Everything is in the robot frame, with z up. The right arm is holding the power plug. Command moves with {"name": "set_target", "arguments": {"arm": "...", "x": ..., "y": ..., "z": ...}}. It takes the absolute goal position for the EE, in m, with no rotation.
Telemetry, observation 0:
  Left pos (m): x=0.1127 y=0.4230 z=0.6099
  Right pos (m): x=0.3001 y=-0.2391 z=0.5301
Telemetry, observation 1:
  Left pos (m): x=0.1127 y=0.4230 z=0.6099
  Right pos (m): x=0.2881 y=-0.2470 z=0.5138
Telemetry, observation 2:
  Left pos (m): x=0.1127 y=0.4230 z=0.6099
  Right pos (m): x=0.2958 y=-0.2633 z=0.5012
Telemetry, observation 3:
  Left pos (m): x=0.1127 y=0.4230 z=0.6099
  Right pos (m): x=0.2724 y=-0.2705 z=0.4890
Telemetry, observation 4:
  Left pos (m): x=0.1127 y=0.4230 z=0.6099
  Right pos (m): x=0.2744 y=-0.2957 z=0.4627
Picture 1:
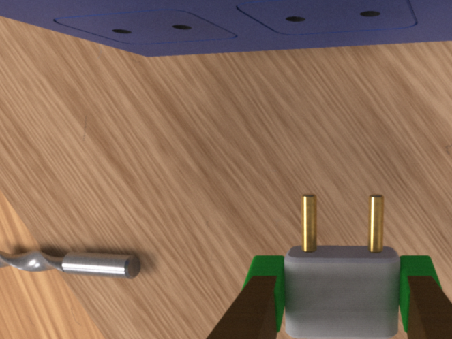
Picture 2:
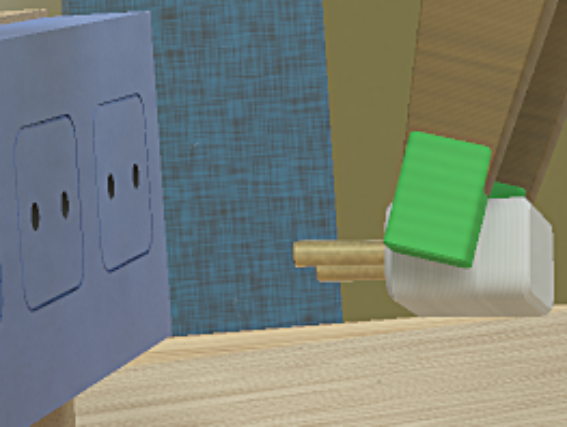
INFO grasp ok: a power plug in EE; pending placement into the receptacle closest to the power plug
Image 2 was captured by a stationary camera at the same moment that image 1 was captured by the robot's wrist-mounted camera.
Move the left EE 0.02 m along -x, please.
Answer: {"name": "set_target", "arguments": {"arm": "left", "x": 0.0927, "y": 0.4230, "z": 0.6099}}
